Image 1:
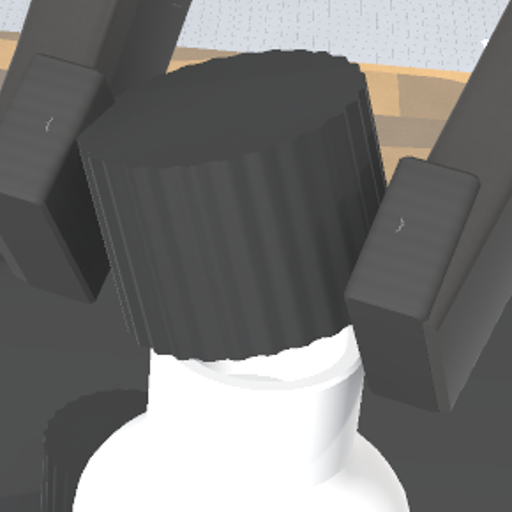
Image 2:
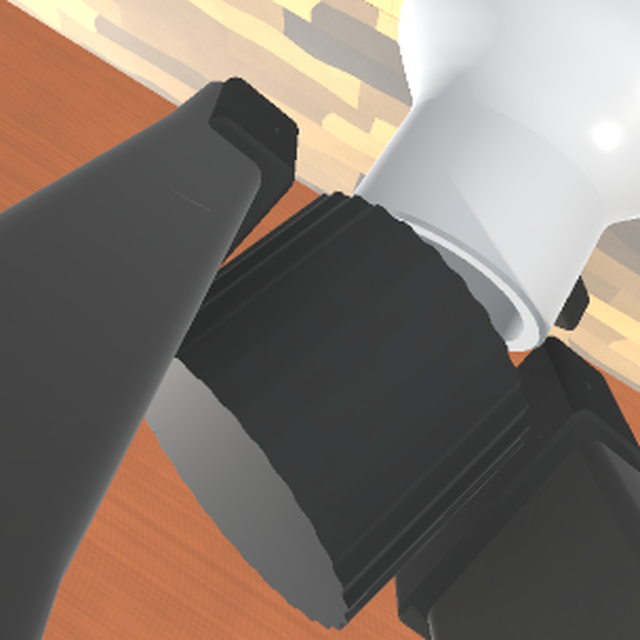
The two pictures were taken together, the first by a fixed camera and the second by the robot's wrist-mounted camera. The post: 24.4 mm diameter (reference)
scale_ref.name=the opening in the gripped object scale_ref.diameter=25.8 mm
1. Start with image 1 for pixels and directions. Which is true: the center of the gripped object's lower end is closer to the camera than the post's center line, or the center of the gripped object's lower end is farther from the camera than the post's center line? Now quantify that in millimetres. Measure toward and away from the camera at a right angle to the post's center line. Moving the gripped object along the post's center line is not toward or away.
0 mm
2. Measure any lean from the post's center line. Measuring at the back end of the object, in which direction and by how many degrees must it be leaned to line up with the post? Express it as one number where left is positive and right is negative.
-16.9°
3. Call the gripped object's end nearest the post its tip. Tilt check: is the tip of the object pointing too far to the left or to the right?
right
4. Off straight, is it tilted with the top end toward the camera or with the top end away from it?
Top away
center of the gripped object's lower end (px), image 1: (263, 291)
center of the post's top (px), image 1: (261, 329)
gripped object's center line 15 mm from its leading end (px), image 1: (235, 169)
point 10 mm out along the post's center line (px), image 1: (268, 254)
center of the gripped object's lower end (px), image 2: (410, 325)
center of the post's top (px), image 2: (437, 283)
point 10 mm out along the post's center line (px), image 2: (385, 369)
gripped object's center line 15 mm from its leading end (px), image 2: (293, 426)
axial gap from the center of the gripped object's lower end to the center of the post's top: 5 mm
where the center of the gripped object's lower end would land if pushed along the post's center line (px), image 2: (436, 283)
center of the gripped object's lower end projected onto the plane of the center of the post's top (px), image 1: (260, 328)
